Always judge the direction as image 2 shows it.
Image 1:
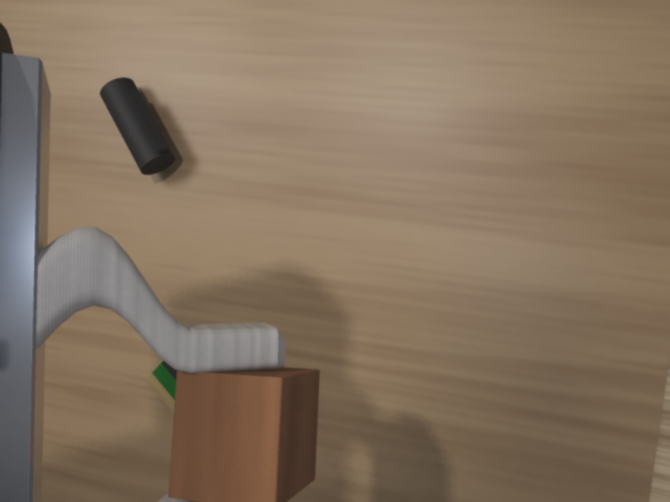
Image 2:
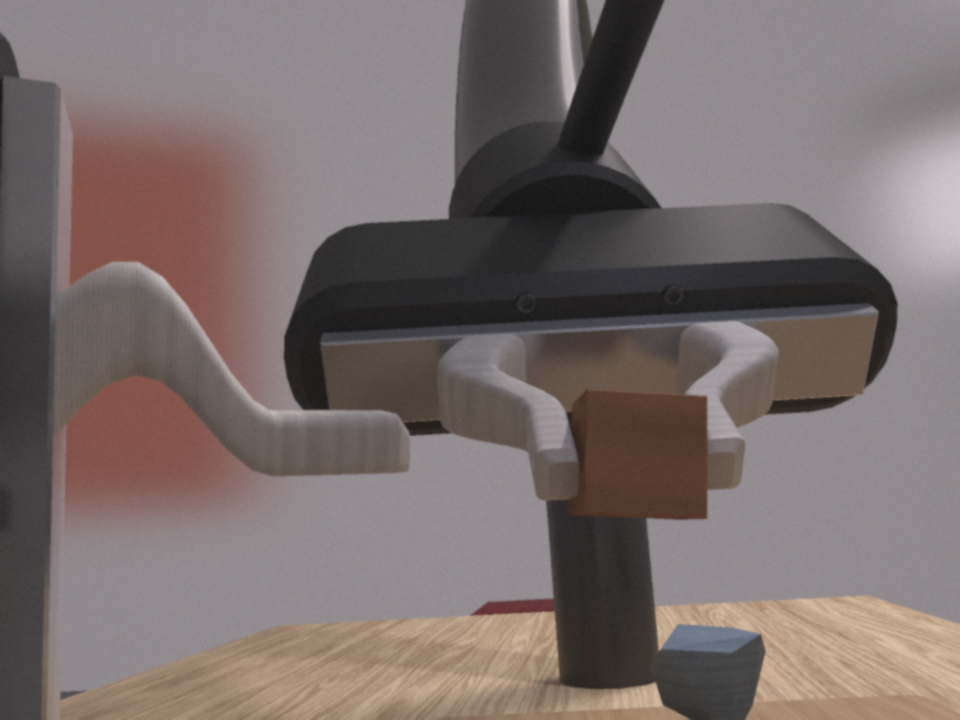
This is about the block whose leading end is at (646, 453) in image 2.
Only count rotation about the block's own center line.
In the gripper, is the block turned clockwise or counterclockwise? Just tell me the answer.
Clockwise
